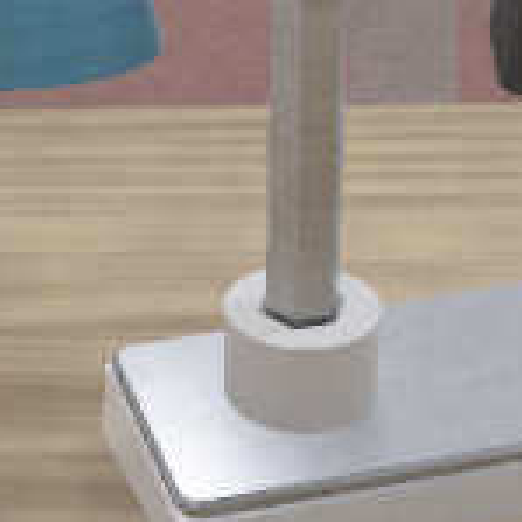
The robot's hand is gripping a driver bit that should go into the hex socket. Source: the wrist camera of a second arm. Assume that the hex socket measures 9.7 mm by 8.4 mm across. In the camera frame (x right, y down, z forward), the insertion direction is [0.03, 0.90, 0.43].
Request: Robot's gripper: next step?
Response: It's lined up and straight, so push it straight in.

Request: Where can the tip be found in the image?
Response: [302, 304]

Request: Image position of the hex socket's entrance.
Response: [302, 305]

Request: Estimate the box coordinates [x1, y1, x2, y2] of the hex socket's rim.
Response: [266, 285, 338, 325]

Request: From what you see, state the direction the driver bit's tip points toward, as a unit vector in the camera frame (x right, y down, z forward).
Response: [0.03, 0.90, 0.43]

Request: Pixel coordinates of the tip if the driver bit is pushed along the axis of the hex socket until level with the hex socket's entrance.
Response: [302, 305]

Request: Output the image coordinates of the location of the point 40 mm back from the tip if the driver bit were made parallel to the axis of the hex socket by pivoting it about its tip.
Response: [309, 6]
